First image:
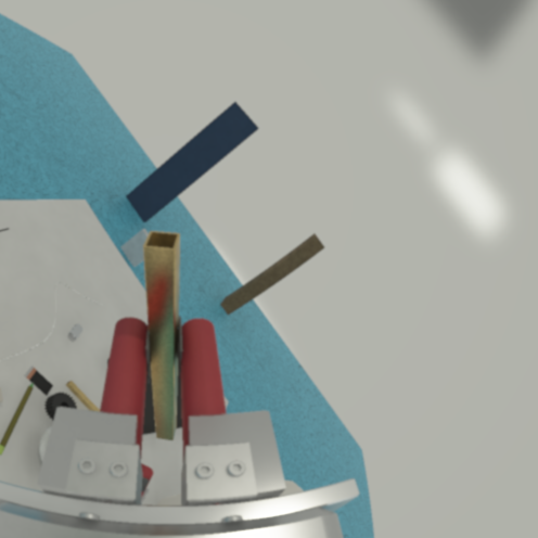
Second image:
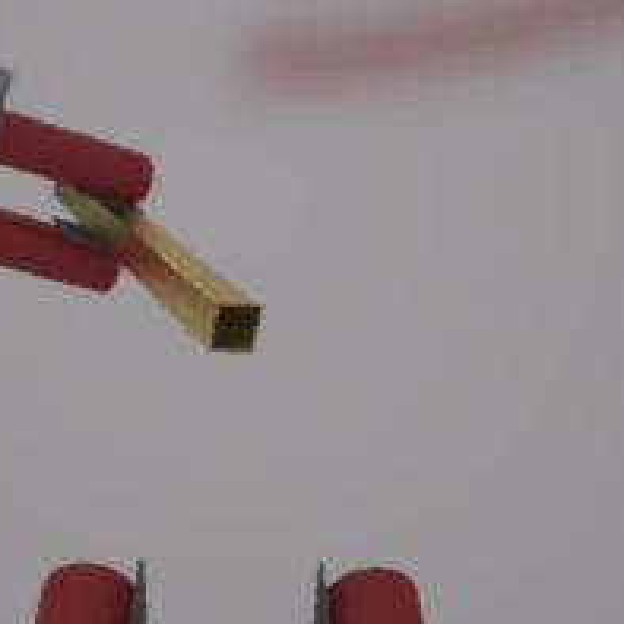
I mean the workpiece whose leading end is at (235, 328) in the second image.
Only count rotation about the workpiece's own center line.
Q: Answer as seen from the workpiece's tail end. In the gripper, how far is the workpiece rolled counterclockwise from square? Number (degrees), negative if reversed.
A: -10.3
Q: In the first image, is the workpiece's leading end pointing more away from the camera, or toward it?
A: away
